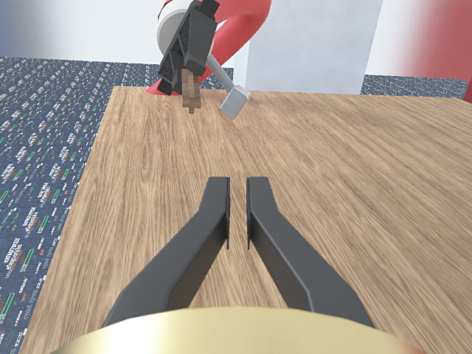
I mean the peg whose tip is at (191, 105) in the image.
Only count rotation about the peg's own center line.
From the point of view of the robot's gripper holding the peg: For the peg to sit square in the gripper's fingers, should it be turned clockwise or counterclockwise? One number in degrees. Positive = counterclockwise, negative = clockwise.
+26
